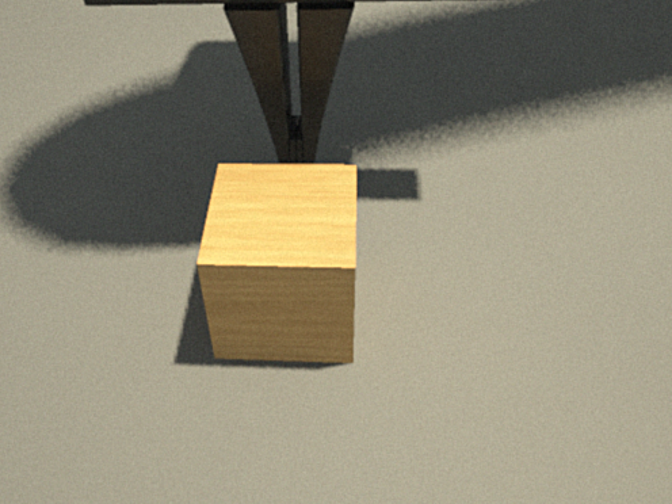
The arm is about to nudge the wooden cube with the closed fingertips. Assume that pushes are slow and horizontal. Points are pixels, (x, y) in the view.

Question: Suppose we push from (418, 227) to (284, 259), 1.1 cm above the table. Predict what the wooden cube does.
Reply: It slides, and turns counterclockwise by about 25° (seen from above).
